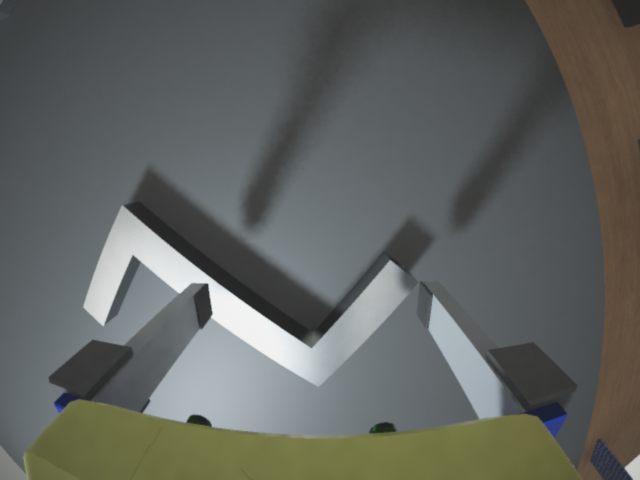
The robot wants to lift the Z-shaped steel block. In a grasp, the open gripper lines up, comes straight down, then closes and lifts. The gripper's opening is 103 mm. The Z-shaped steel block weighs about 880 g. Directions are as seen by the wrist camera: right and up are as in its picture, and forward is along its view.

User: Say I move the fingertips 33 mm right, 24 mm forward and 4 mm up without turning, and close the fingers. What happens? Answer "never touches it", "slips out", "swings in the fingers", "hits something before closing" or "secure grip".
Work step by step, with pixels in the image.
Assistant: Open fingertips: (281, 284) and (457, 280)
Their height above the table: 7 mm
Way in: clear.
The fingers overlap it by 11 mm from their tips.
Width at the pads: 36 mm
Once gripped, the pads press on it about 20° from head-on.
Weight: about 880 g
Center of mass: (222, 296), 92 mm horizontally from the middle of where it's gripped
That's more twist than the pads can resist.
Answer: swings in the fingers

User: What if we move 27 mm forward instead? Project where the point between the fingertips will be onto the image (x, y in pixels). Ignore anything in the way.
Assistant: (314, 291)

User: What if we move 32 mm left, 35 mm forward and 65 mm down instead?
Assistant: (264, 386)

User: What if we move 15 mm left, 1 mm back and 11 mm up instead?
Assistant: (281, 278)
